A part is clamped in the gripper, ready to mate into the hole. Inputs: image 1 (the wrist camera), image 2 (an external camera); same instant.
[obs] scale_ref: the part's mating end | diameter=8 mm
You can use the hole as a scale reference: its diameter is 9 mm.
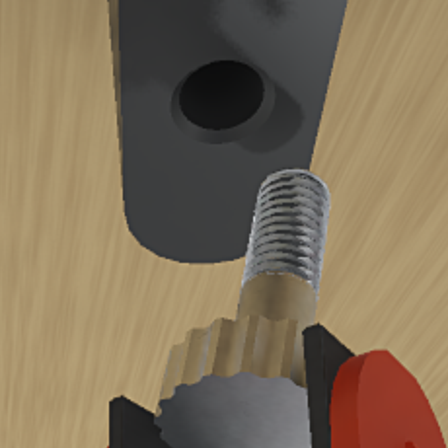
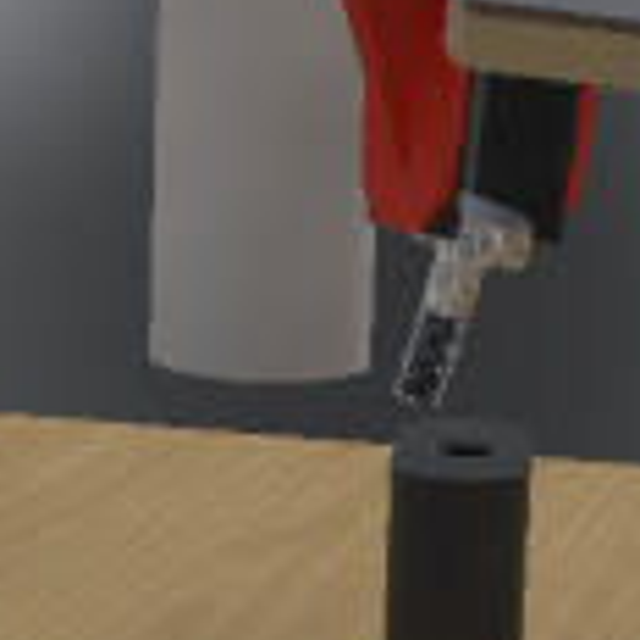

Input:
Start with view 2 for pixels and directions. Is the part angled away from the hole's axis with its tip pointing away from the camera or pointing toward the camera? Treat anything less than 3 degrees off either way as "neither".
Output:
away

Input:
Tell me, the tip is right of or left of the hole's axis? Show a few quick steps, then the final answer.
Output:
Tip at (417, 398), hole at (463, 449)
Gap along the axis ≈ 6.4 mm
Pushed straight in, it lands at (415, 438)
Its miss has a component of 48.1 px left
Scale that way ≈ 6.4 px/mm
Offset = 48.1 / 6.4 = 7.5 mm
Answer: left

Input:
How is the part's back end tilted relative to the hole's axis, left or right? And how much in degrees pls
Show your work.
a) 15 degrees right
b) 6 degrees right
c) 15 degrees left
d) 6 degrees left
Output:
Tip at (417, 398)
30 mm back along its center line: (474, 217)
If it were straight, that would be at (425, 205)
The difference has a component of 50.0 px right
At about 6.47 px/mm, that's 50.0 / 6.47 = 7.7 mm
Its back end leans asin(7.7 / 30) = 15° that way, so its tip points left
Answer: a

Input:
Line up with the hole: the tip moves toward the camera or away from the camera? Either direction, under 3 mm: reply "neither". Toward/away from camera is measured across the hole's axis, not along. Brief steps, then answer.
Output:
View 2: tip at (417, 398), hole at (463, 449)
View 1: tip at (294, 194), hole at (222, 103)
Let g be the gap along the axis, d the offset away from view 2's camera, and s the offset to the right in view 2
s ≈ -7.5 mm
In view 2 it looks 7.6 mm out along the axis: 0.98 g + 0.19 d = 7.6
In view 1 it looks 10.4 mm out along the axis: 0.68 g + 0.72 d - 0.12 s = 10.4
Solving: g = 6.4 mm, d = 7.2 mm
Answer: toward

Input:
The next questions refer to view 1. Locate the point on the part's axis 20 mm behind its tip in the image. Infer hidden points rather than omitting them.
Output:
(271, 339)

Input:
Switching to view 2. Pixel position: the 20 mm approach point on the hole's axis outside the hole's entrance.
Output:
(469, 320)

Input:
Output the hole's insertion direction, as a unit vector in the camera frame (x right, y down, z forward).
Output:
[-0.05, 0.97, 0.23]

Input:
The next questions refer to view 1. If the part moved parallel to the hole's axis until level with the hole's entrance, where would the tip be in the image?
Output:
(286, 150)

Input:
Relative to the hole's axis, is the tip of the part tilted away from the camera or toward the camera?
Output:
away
